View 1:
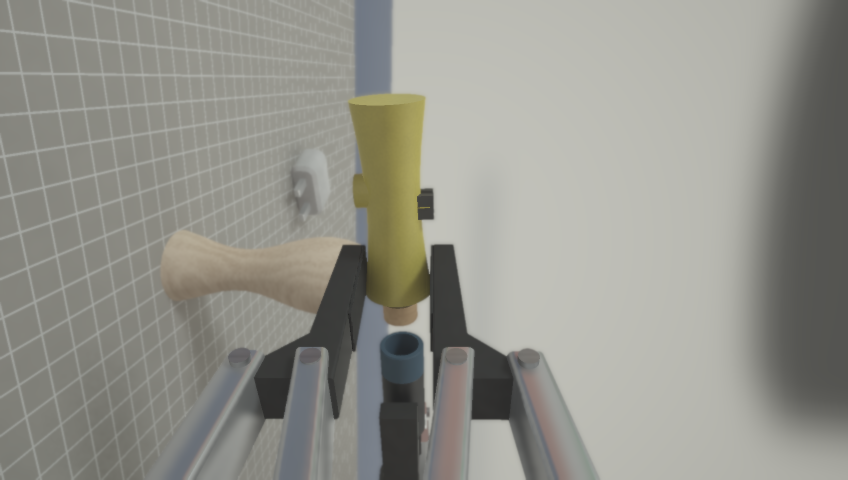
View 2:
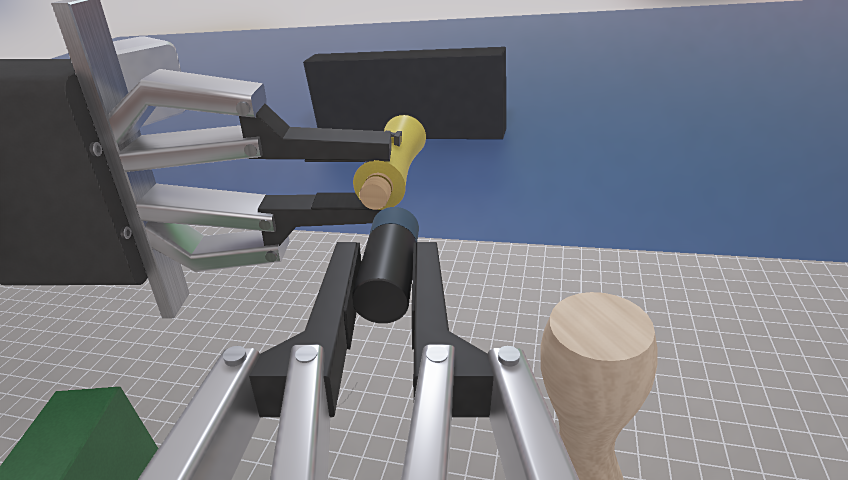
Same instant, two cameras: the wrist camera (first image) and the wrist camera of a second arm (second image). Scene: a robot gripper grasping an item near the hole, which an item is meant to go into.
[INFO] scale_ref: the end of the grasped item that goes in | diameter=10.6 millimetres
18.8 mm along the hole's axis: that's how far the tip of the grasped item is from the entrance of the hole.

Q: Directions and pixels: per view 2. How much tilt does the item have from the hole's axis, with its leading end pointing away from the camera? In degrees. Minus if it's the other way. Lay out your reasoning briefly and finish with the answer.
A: Leading end at (373, 197)
50 mm back along its center line: (398, 147)
If it were straight, that would be at (389, 144)
The difference has a component of 0.4 px away from the camera
At about 2.12 px/mm, that's 0.4 / 2.12 = 0.2 mm
Its back end leans asin(0.2 / 50) = 0° that way
Final answer: 0
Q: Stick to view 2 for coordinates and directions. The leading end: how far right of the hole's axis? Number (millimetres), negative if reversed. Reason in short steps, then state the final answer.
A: Leading end at (373, 197), hole at (395, 226)
Gap along the axis ≈ 18.8 mm
Pushed straight in, it lands at (365, 223)
Its miss has a component of 30.6 px left
Scale that way ≈ 3.06 px/mm
Offset = 30.6 / 3.06 = 10.0 mm
Final answer: -10.0
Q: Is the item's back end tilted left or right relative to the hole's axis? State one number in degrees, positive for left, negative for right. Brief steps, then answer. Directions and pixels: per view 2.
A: Leading end at (373, 197)
50 mm back along its center line: (398, 147)
If it were straight, that would be at (389, 144)
The difference has a component of 9.6 px right
At about 2.28 px/mm, that's 9.6 / 2.28 = 4.2 mm
Its back end leans asin(4.2 / 50) = 5° that way, so its leading end points left
Final answer: -5
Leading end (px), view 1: (400, 317)
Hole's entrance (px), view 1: (401, 344)
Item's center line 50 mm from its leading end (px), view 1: (390, 158)
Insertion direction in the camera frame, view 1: [0.01, 0.88, 0.47]
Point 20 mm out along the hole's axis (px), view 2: (401, 198)
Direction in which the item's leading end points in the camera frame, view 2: [-0.14, 0.50, -0.85]
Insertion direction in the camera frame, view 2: [-0.06, 0.53, -0.85]
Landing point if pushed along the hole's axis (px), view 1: (402, 364)
